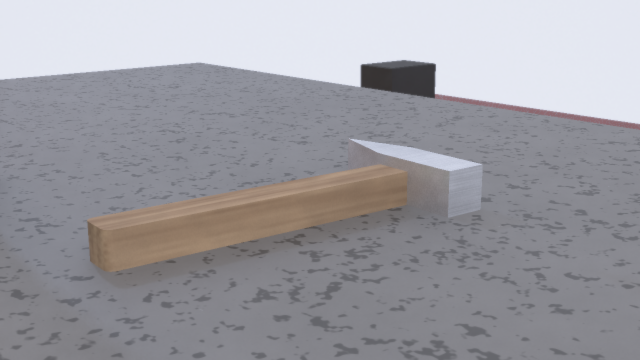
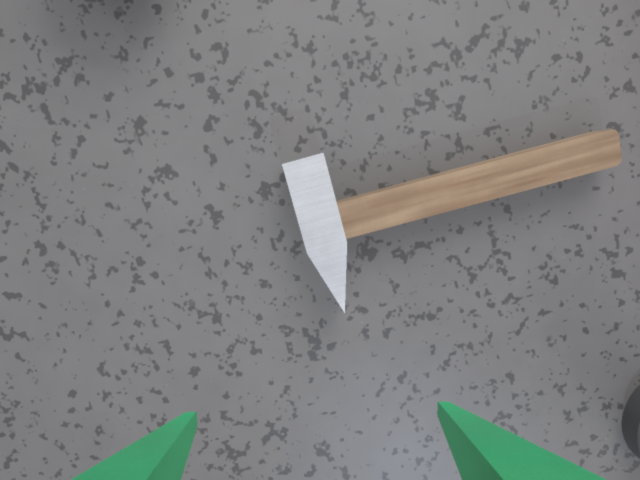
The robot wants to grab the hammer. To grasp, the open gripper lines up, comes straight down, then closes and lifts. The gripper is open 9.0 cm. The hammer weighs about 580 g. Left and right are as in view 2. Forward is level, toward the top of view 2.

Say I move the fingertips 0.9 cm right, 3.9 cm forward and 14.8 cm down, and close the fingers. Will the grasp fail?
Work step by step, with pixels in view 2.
Open fingertips: (263, 244) and (391, 240)
Their height above the table: 1.6 cm
Way in: clear.
The fingers overlap it by 1.2 cm from their tips.
Width at the pads: 2.9 cm
Once gripped, the pads press on it about 5° from head-on.
Weight: about 580 g
Center of mass: (336, 216), 1.9 cm horizontally from the middle of where it's gripped
The pads can hold that.
Answer: No

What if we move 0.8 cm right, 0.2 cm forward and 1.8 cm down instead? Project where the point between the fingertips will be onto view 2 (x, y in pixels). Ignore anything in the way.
(336, 384)

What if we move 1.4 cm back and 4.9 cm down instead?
(316, 383)

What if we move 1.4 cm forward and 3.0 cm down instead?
(316, 345)

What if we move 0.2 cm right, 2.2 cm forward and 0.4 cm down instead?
(322, 352)
